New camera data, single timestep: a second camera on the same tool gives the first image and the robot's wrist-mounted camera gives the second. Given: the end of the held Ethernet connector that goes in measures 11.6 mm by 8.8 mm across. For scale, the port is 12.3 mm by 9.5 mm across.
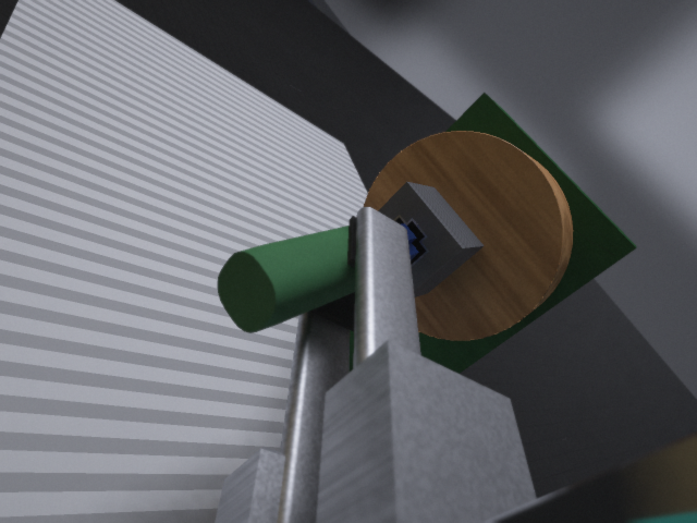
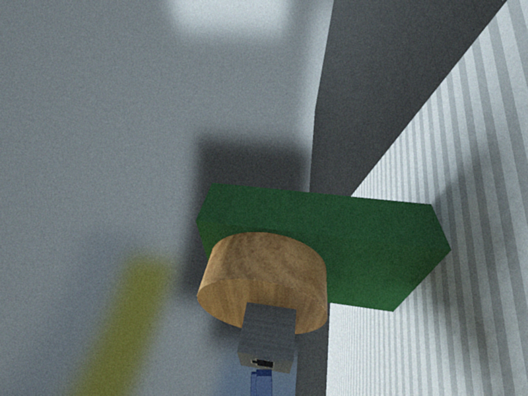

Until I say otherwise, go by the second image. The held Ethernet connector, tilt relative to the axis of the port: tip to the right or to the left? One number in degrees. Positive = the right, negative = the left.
-8

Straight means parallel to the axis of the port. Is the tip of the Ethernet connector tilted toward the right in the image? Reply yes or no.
no

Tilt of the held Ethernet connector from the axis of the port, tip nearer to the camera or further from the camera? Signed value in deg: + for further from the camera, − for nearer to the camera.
3

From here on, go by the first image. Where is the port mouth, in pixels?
(403, 242)

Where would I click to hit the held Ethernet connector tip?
(398, 243)

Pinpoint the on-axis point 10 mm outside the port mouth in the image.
(387, 243)

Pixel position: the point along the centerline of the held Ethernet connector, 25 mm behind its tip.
(344, 260)

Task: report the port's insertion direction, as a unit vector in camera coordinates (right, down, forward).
[0.52, -0.06, 0.85]

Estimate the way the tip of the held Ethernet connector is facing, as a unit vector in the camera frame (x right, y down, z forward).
[0.58, -0.19, 0.79]

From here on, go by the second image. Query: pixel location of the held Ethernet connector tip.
(264, 372)

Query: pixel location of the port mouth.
(264, 363)

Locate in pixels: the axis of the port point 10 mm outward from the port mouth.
(261, 391)

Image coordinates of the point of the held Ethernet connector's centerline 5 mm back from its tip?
(264, 387)

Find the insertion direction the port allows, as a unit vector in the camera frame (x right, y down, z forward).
[0.15, -0.70, 0.70]

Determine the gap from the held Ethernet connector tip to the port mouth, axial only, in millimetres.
3.5

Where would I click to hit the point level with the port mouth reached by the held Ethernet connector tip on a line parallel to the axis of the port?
(265, 363)

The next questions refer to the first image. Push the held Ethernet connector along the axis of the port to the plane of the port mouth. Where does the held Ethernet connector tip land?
(403, 243)

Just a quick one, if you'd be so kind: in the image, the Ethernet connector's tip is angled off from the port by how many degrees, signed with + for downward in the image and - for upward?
-7°
